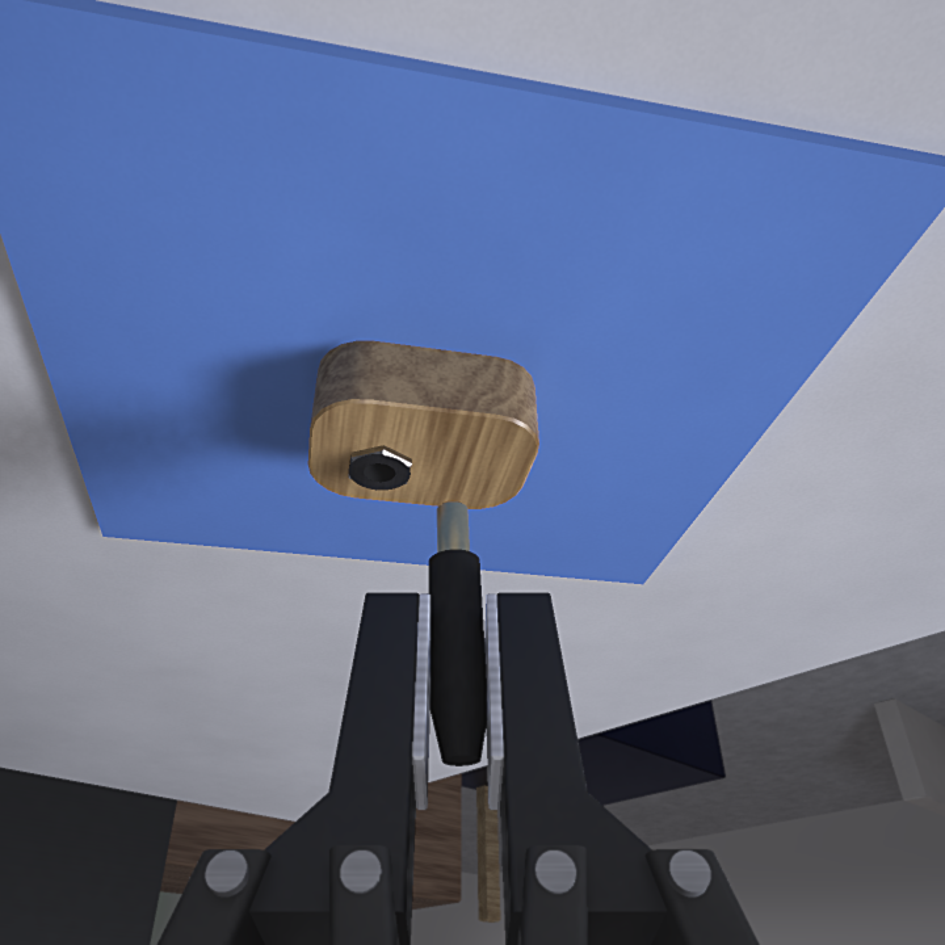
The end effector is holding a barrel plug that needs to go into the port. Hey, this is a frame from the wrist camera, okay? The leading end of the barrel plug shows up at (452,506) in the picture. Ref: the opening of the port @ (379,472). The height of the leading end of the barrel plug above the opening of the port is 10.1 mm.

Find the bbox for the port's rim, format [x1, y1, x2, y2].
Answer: [363, 463, 395, 481]
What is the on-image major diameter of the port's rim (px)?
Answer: 32 px
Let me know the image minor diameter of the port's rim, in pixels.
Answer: 18 px
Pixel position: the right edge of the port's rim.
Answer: (395,473)
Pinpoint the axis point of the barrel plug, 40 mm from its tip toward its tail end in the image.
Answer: (460,737)
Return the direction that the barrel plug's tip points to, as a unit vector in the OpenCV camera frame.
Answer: [-0.04, -0.82, 0.57]
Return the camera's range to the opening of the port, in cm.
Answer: 15.0 cm
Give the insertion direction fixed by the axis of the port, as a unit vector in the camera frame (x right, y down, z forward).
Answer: [0.00, -0.82, 0.58]
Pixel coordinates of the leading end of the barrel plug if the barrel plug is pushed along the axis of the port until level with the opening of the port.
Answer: (452,459)
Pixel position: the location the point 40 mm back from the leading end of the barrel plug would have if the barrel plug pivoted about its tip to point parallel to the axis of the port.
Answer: (451,737)
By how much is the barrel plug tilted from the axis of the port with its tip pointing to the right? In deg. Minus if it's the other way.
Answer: -2
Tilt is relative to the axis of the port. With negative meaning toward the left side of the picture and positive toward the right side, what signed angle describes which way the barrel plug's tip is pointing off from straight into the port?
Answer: -2°
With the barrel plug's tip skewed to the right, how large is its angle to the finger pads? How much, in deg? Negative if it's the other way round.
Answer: -2
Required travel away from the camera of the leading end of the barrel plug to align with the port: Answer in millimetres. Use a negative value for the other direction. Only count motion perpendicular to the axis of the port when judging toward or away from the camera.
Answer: 4.8
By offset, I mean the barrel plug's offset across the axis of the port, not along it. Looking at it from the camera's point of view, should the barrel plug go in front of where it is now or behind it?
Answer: behind
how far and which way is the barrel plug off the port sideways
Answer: 13.2 mm right
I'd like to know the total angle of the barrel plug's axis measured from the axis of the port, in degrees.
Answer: 2°
